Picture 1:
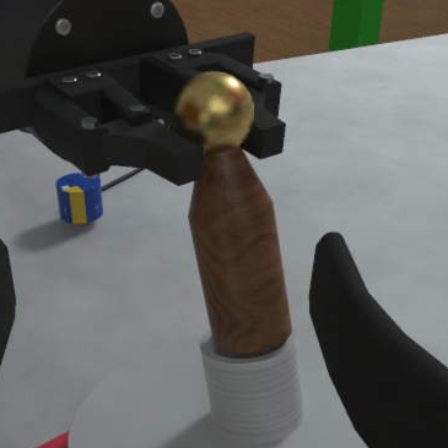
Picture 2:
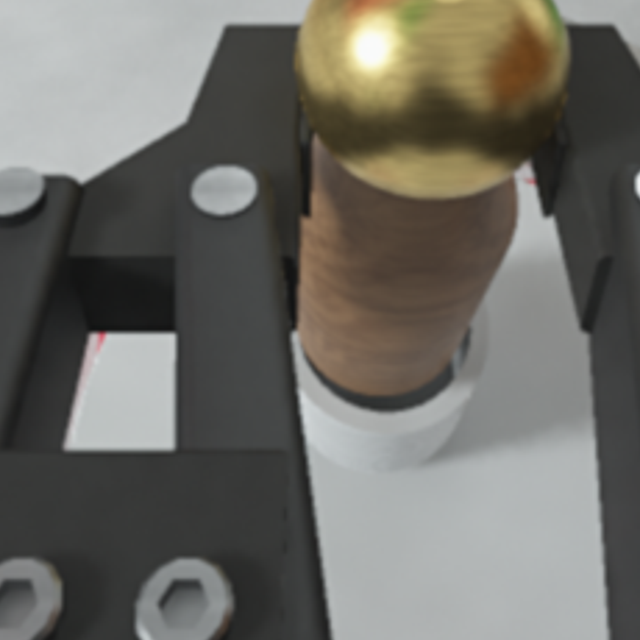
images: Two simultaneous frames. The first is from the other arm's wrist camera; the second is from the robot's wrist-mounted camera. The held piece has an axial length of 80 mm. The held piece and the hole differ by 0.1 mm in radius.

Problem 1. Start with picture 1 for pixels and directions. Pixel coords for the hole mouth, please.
(247, 338)
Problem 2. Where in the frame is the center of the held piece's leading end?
(252, 335)
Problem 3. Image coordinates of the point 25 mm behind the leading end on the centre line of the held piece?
(239, 261)
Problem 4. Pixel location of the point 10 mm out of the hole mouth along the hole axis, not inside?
(243, 310)
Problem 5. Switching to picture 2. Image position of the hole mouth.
(384, 322)
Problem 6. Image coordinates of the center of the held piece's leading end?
(379, 306)
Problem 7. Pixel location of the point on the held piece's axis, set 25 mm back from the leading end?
(391, 246)
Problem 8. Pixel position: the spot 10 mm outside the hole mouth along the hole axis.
(387, 298)
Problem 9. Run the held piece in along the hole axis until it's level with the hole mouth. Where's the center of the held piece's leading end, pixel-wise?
(378, 310)
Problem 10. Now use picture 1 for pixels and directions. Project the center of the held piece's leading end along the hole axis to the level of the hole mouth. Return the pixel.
(252, 339)
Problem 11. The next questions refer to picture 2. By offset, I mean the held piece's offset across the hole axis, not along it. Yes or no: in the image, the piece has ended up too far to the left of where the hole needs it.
Yes
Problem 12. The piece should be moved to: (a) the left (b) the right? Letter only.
b
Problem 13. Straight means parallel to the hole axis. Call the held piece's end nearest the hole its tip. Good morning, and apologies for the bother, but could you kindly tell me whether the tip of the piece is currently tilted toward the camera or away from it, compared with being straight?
Away
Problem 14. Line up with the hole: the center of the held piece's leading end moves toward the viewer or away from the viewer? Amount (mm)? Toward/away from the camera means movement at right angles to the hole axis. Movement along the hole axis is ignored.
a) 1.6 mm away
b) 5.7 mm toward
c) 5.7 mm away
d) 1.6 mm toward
d
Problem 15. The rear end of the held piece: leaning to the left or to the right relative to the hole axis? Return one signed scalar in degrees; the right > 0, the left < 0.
+1
